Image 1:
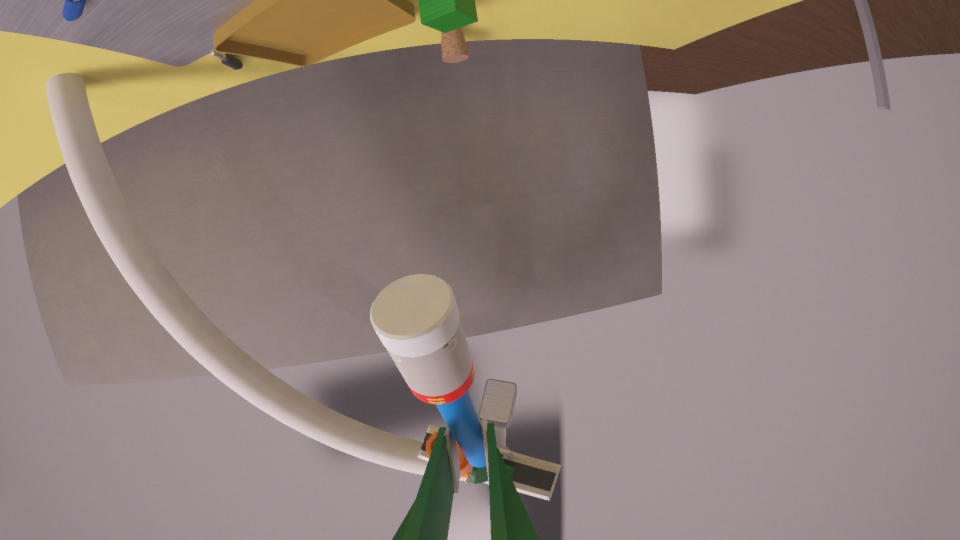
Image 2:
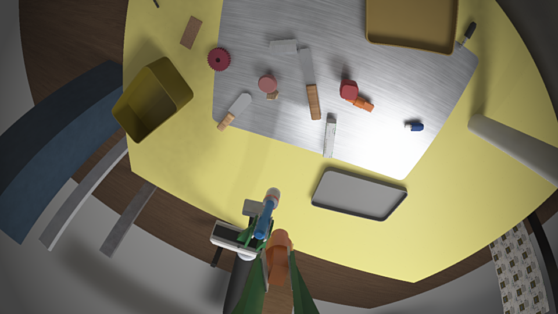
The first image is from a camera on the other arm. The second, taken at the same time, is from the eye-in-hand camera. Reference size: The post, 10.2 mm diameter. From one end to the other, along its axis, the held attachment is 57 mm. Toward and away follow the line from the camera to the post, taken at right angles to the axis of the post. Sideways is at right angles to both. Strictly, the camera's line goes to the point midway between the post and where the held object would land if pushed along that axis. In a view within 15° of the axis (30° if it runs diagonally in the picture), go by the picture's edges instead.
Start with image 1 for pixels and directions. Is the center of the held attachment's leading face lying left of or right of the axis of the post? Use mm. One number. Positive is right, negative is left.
-11.4
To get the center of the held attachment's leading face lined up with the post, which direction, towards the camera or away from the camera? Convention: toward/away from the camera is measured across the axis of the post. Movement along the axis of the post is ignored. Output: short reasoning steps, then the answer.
Image 1: leading end at (442, 446), post at (480, 457)
Image 2: leading end at (279, 236), post at (258, 235)
Let g be the gap along the axis, d the offset away from image 1's camera, and s the offset to the right in image 1
s ≈ -11.4 mm
In image 1 it looks -11.1 mm out along the axis: 0.36 g - 0.93 d - 0.09 s = -11.1
In image 2 it looks -4.8 mm out along the axis: 0.58 g - 0.74 d - 0.35 s = -4.8
Solving: g = 2.9 mm, d = 14.2 mm
Final answer: towards
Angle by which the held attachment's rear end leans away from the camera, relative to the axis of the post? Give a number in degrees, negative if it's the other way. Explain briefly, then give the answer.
Leading end at (442, 446)
50 mm back along its center line: (460, 463)
If it were straight, that would be at (464, 477)
The difference has a component of 14.2 px away from the camera
At about 1.66 px/mm, that's 14.2 / 1.66 = 8.6 mm
Its rear end leans asin(8.6 / 50) = 10° that way, so its leading end points towards the camera
Final answer: 10
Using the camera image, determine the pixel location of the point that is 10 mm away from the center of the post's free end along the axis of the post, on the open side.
(484, 464)
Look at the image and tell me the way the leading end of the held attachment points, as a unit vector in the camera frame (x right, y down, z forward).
[-0.10, -0.61, -0.78]
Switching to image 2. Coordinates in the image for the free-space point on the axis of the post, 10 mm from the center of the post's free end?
(256, 242)
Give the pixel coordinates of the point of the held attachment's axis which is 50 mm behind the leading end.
(278, 269)
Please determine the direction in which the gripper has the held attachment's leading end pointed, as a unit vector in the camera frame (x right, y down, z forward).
[0.02, -0.07, 1.00]
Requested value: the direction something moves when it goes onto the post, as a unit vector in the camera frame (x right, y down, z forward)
[0.11, -0.22, 0.97]
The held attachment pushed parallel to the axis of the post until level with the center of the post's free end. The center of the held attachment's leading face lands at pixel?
(280, 234)
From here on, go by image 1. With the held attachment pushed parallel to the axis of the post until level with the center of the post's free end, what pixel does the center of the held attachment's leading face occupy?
(440, 444)
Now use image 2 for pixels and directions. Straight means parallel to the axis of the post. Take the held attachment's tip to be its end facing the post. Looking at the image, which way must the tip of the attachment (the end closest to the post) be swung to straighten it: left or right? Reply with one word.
right
